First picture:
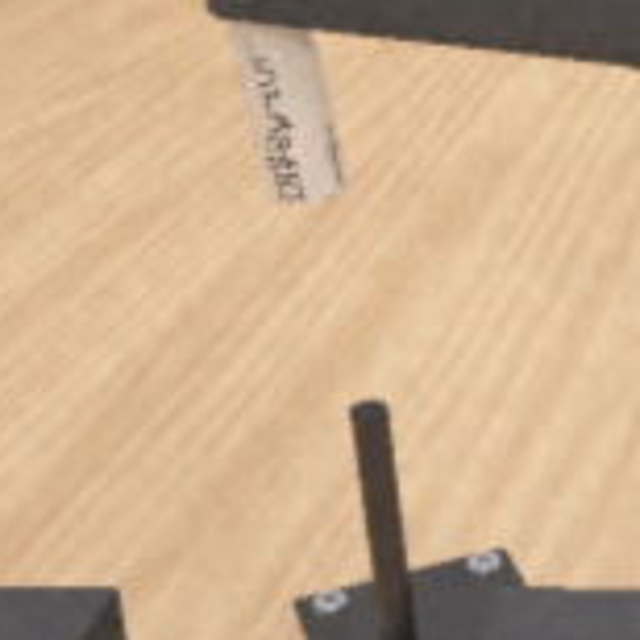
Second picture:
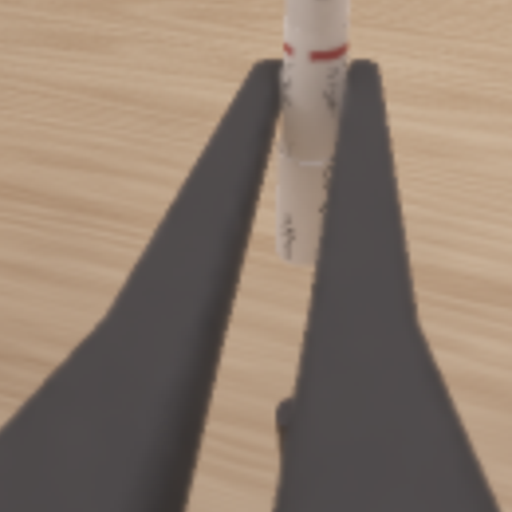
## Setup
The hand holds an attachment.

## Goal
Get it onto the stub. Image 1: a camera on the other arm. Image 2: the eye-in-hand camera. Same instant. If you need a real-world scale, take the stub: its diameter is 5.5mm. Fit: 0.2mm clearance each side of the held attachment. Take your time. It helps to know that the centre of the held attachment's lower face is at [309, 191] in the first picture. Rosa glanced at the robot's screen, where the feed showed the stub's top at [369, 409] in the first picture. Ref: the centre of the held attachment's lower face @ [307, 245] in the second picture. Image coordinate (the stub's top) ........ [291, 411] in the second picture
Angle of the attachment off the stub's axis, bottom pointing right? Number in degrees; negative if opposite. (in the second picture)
-6
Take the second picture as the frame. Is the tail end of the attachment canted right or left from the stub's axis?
right
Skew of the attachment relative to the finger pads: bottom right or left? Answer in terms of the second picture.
left
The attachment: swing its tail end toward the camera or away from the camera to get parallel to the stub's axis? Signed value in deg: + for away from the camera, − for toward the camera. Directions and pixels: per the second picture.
-5
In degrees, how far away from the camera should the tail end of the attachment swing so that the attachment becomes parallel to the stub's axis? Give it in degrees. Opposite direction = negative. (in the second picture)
-5
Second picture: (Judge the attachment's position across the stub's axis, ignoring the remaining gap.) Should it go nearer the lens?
Yes
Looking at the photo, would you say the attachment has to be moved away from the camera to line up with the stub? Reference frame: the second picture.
No
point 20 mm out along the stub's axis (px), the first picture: [351, 278]
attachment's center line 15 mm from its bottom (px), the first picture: [280, 74]
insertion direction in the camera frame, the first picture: [0.01, 0.83, 0.57]
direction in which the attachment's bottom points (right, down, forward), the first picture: [0.12, 0.86, 0.50]
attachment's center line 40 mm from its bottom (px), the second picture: [317, 13]
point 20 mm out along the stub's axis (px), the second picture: [282, 318]
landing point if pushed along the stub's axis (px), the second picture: [319, 387]
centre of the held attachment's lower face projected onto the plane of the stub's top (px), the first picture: [338, 396]
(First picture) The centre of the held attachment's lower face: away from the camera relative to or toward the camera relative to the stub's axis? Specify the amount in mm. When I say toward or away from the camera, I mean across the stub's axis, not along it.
away, 5 mm
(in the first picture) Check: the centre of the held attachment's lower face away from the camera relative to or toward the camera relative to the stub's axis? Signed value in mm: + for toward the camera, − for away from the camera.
-5
